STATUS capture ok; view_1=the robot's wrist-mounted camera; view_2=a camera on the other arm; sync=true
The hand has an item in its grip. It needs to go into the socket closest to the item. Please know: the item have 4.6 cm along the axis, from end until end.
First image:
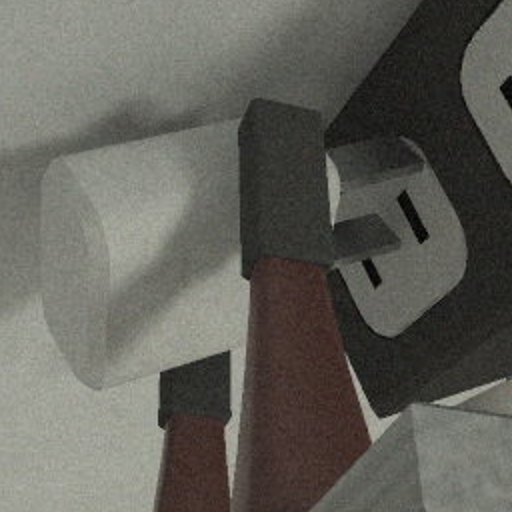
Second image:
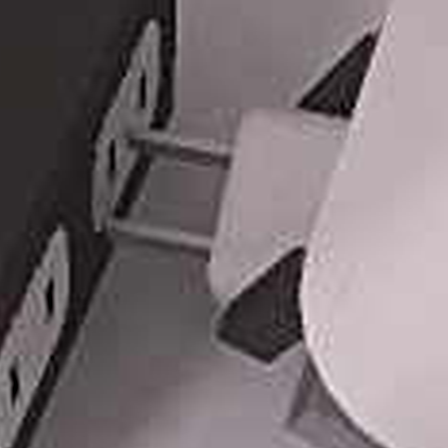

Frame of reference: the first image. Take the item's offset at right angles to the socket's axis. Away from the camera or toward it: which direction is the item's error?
Toward the camera.
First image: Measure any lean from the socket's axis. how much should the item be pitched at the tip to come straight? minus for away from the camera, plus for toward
-3°
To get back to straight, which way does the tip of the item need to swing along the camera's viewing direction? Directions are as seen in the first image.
Away from the camera
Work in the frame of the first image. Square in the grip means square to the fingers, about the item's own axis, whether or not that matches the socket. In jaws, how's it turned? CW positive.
-16°
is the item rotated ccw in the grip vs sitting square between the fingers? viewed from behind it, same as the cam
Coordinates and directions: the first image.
yes
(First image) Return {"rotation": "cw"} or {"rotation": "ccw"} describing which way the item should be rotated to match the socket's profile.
{"rotation": "cw"}
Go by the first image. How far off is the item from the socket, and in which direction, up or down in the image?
5.9 mm up
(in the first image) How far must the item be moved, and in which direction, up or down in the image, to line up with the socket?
5.9 mm down
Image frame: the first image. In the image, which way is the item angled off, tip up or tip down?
Tip up
